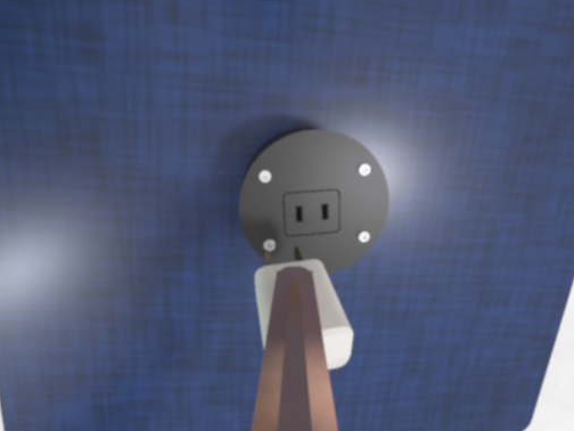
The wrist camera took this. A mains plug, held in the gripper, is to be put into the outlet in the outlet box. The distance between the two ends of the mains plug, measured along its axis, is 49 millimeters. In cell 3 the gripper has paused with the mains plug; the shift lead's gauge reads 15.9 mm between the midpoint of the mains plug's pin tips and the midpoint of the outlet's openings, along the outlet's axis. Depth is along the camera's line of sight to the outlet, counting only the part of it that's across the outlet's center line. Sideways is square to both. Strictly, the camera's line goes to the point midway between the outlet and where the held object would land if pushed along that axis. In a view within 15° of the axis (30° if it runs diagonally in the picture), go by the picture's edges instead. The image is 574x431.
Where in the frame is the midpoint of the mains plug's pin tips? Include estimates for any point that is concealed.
[281, 253]
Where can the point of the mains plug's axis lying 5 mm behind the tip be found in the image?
[284, 261]
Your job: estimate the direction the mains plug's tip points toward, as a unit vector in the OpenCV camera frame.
[-0.20, -0.45, 0.87]
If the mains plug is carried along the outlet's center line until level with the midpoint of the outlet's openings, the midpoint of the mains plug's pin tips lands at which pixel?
[278, 240]
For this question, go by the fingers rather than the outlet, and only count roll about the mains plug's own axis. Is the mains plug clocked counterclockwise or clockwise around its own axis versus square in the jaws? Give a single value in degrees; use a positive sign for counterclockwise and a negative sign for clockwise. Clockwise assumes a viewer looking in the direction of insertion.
0.0
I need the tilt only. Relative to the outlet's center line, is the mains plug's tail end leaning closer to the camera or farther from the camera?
farther
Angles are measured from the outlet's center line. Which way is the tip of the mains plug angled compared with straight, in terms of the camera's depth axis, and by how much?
Toward the camera, 15.0°
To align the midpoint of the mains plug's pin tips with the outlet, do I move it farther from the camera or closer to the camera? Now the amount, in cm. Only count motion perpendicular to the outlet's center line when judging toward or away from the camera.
0.7 cm closer
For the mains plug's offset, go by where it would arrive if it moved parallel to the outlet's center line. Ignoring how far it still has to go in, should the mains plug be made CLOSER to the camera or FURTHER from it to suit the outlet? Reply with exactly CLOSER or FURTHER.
CLOSER
